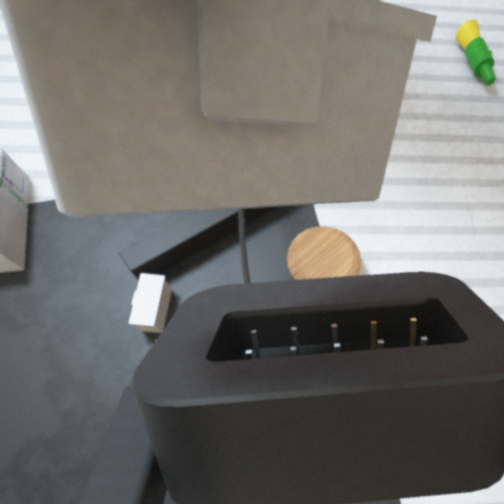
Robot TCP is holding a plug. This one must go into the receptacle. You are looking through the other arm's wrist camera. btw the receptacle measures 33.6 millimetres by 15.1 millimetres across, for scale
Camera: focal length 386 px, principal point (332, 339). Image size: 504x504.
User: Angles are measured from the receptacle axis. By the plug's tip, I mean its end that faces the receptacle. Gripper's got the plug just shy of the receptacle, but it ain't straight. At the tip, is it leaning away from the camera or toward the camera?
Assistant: Away

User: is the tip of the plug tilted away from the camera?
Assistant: yes

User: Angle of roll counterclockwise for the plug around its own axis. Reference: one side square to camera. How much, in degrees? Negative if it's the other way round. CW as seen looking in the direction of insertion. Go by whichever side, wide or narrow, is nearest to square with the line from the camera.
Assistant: 20

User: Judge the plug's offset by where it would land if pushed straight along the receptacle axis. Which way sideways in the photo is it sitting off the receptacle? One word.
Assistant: left

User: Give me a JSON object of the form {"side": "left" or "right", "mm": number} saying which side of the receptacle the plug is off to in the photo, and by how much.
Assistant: {"side": "left", "mm": 11.0}

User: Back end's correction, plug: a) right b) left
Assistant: b

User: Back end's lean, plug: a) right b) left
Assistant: a

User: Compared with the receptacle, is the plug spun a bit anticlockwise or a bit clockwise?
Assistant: anticlockwise

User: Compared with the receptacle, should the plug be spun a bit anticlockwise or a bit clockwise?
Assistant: clockwise

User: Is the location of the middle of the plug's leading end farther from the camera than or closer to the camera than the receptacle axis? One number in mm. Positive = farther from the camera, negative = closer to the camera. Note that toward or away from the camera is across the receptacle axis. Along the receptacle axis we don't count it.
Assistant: -0.9

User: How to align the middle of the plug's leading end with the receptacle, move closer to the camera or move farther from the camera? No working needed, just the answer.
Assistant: Farther

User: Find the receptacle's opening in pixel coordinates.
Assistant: (335, 325)

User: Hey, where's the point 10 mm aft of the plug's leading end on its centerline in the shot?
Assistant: (230, 76)

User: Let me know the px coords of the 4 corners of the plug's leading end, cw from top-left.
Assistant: (49, 161), (324, 162), (383, 201), (60, 219)

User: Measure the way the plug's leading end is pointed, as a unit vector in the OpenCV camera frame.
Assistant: [-0.16, 0.77, 0.62]

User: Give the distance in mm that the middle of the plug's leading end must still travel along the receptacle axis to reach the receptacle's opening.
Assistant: 19.6 mm

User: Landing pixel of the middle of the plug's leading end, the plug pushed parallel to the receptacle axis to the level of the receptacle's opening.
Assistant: (256, 336)
